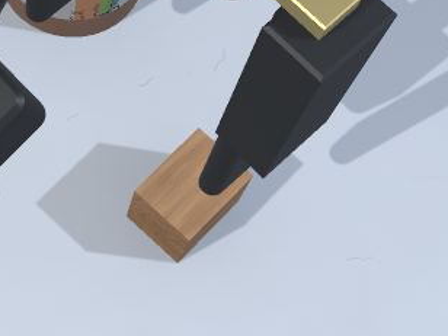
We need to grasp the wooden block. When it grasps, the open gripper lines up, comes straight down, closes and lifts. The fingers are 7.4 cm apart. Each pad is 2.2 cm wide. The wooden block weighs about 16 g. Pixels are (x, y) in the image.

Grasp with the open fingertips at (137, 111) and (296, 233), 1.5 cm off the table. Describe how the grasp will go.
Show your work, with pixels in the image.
Way in: clear.
The fingers overlap it by 1.4 cm from their tips.
Width at the pads: 2.6 cm
Once gripped, the pads press on it head-on.
Weight: about 16 g
Center of mass: (188, 196), 1.2 cm horizontally from the middle of where it's gripped
The pads can hold that.
Answer: It's held firmly, and lifts cleanly.
